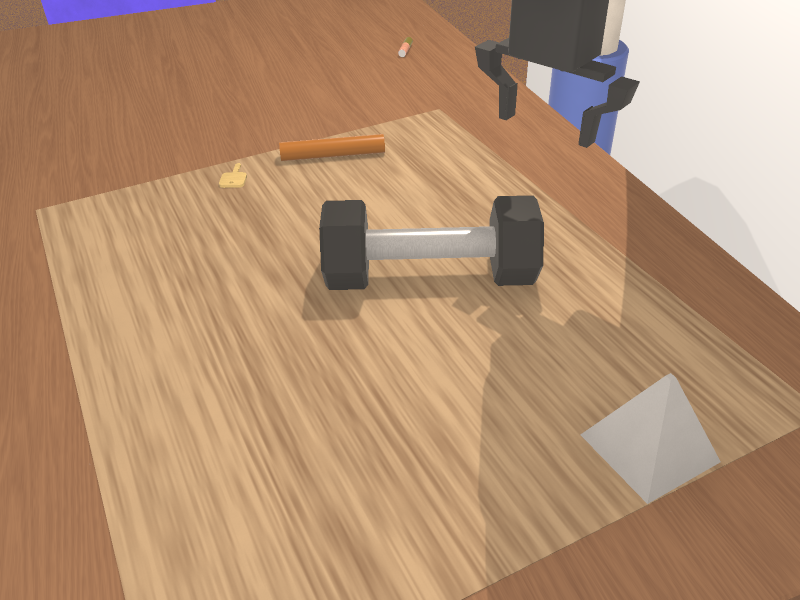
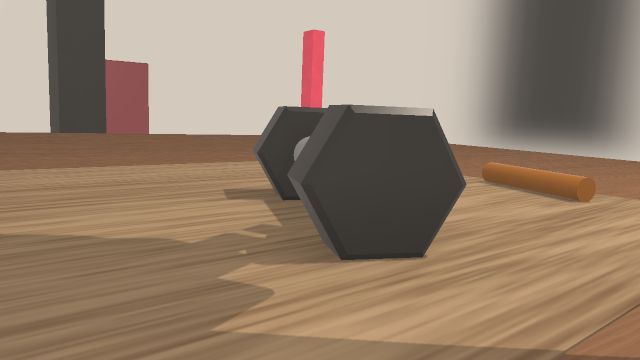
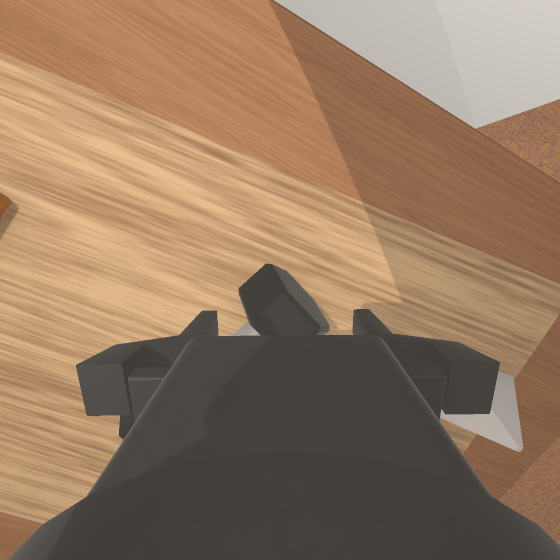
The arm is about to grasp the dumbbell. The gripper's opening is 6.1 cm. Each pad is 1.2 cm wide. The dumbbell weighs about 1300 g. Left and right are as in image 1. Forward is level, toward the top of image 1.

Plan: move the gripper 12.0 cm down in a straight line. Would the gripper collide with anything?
Yes.
